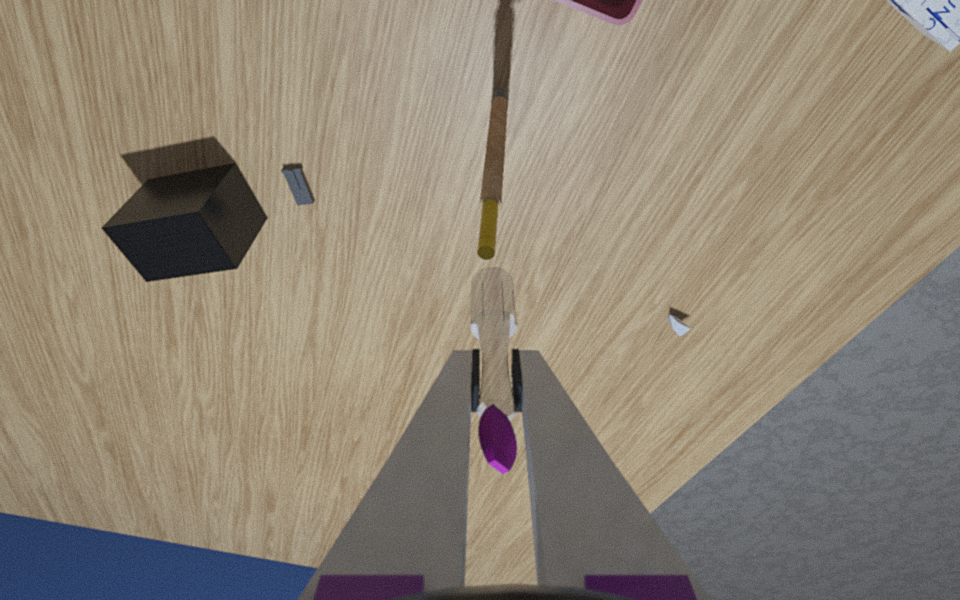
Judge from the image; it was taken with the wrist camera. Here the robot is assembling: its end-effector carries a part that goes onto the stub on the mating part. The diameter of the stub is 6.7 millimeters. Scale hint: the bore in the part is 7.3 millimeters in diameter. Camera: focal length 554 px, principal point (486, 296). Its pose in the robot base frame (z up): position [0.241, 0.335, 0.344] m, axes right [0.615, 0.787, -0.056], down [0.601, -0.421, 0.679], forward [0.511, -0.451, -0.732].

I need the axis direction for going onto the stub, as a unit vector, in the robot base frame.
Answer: [0.00, 0.00, -1.00]
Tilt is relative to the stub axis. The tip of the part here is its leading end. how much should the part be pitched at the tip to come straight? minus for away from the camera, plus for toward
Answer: +3°
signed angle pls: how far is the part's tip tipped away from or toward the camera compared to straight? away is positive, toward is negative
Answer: +3°
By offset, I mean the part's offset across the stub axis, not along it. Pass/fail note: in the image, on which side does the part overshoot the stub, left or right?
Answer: Right
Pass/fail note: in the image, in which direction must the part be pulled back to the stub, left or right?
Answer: Left
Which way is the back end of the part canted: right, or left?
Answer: It's canted right.
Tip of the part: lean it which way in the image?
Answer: Right
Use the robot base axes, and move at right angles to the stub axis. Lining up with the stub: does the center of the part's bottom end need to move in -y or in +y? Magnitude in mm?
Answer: +y, 0.3 mm
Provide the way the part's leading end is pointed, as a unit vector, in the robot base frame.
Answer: [0.00, -0.09, -1.00]
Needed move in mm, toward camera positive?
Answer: 4.0 mm
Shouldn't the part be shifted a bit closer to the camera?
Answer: Yes
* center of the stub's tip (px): (486, 252)
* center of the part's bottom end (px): (492, 283)
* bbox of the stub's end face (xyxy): [477, 245, 495, 259]
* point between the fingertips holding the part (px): (495, 361)
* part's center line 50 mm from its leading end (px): (496, 390)
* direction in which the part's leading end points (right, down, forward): [-0.01, -0.64, 0.77]
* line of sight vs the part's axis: 38°
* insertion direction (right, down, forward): [0.06, -0.68, 0.73]
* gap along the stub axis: 12.2 mm
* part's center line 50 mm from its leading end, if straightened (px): (484, 396)
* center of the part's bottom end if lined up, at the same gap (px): (484, 274)
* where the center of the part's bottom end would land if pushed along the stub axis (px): (493, 262)
